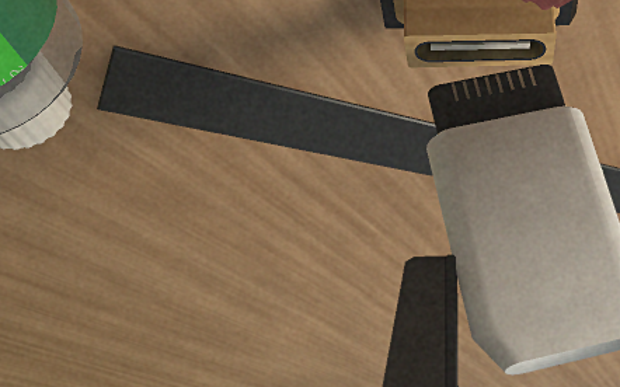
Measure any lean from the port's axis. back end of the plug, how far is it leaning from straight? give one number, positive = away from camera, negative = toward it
-2.0°
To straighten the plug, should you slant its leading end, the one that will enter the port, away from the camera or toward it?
toward
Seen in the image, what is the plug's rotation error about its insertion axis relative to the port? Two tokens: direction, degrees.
anticlockwise 1.6
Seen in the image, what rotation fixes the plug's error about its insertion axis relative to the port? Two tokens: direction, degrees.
clockwise 1.6
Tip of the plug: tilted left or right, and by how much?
Left by 10.5°
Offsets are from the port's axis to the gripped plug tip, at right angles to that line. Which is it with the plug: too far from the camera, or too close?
Too close to the camera, 2.5 mm.
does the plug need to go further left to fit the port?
yes
